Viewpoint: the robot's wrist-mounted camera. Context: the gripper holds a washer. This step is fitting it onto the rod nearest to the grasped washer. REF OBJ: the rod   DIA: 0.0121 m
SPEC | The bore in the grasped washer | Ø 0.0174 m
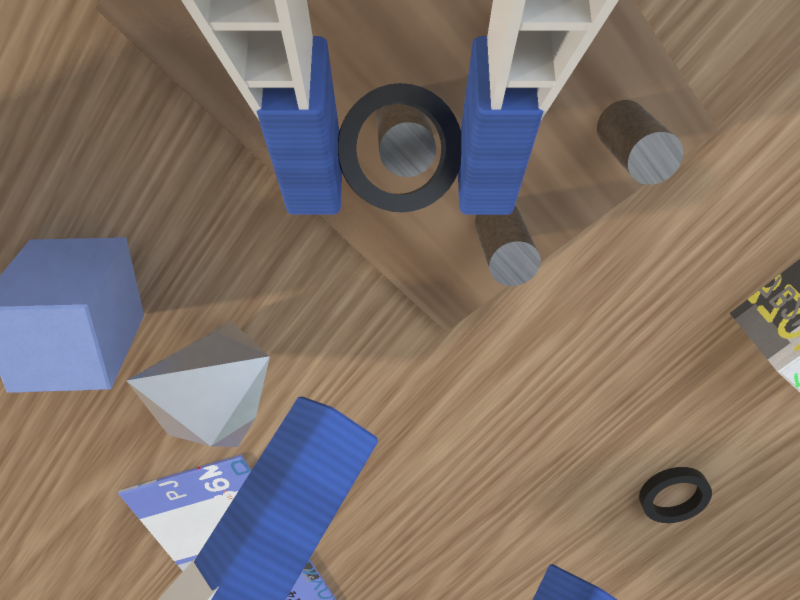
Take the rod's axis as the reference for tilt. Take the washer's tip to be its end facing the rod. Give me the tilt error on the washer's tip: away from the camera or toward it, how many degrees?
Away from the camera, 21°

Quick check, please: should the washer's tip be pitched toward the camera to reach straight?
Yes

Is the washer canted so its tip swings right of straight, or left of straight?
Left

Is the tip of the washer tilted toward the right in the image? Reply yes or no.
no

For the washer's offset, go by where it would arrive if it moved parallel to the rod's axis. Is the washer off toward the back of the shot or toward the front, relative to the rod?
Toward the front

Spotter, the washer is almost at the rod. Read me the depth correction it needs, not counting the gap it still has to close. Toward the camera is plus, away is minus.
-4 mm

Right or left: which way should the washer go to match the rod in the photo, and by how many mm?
Right, 2 mm

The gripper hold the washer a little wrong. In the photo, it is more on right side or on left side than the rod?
Left side

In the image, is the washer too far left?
Yes
